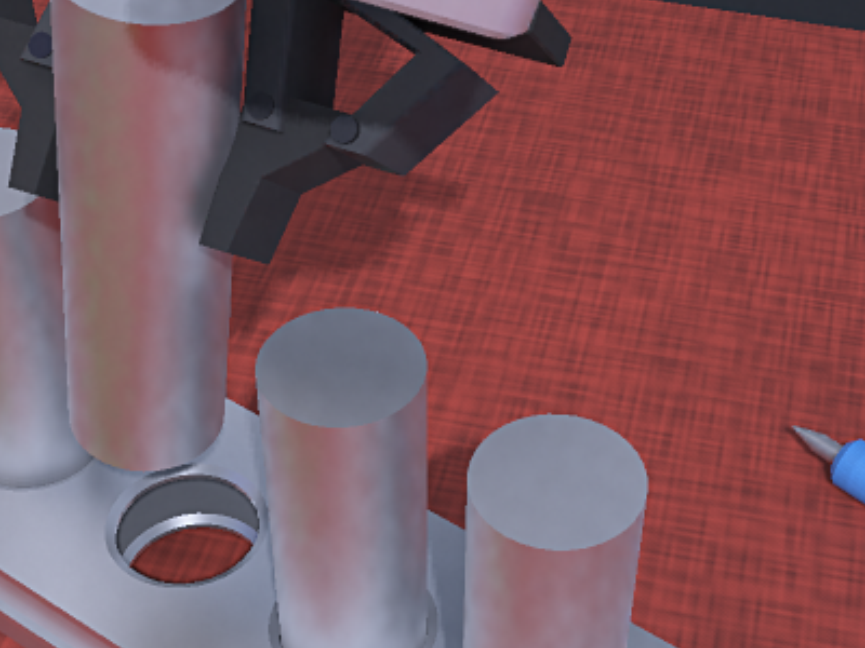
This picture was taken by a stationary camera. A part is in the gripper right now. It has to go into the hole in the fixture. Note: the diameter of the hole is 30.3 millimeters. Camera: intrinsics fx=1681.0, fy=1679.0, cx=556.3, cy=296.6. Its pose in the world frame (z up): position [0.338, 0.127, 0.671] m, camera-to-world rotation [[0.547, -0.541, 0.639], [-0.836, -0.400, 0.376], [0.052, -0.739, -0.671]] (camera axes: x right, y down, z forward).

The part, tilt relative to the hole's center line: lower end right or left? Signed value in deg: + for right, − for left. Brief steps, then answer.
Lower end at (147, 412)
50 mm back along its center line: (148, 225)
If it were straight, that would be at (115, 215)
The difference has a component of 30.6 px right
At about 5.86 px/mm, that's 30.6 / 5.86 = 5.2 mm
Its top leans asin(5.2 / 50) = 6° that way, so its lower end points left
=> -6

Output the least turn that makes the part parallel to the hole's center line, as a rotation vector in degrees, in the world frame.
[-7, -2, 0]

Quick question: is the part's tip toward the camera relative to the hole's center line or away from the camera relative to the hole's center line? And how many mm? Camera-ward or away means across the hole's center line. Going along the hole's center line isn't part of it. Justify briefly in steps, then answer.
Lower end at (147, 412), hole at (187, 523)
Gap along the axis ≈ 38.2 mm
Pushed straight in, it lands at (167, 537)
Its miss has a component of 10.5 px toward the camera
Scale that way ≈ 3.6 px/mm
Offset = 10.5 / 3.6 = 2.9 mm
=> 2.9 mm toward

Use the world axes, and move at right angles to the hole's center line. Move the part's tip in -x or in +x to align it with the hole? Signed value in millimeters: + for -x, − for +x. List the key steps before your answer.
Move right ≈ 4.4 mm, along [0.76, -0.65, 0.00]
Move away from the camera ≈ 2.9 mm, along [0.65, 0.76, 0.00]
x: 4.4 × 0.76 + 2.9 × 0.65 = 5.2 mm
=> -5.2

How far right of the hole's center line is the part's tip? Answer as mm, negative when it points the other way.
-4.4

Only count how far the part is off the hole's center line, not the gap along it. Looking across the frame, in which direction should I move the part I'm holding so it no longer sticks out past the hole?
To the right.

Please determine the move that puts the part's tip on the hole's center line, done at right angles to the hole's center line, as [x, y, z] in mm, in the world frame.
[5.3, -0.7, 0.0]

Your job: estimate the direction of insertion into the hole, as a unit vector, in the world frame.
[0.00, 0.00, -1.00]

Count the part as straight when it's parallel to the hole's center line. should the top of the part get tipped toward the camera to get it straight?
no

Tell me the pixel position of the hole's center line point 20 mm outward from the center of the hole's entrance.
(177, 460)

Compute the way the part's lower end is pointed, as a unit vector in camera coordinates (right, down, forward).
[-0.17, 0.70, 0.69]

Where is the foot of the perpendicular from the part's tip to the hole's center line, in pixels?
(168, 398)
